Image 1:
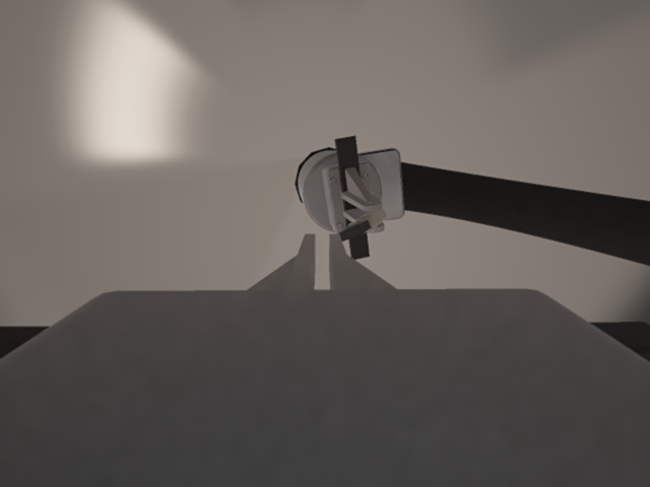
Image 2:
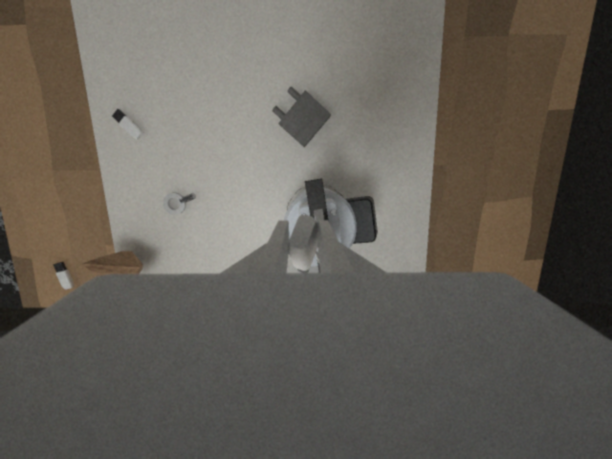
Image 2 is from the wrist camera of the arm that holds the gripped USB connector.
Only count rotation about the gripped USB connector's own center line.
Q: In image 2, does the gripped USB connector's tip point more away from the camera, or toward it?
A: away
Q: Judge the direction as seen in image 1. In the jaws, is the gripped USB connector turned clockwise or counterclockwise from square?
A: counterclockwise
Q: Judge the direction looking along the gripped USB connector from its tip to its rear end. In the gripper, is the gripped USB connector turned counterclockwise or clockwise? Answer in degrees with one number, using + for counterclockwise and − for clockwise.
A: 20
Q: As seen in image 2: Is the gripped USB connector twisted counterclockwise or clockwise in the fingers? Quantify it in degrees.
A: 20° clockwise
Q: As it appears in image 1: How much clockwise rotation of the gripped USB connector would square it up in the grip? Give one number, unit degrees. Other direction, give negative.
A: 20
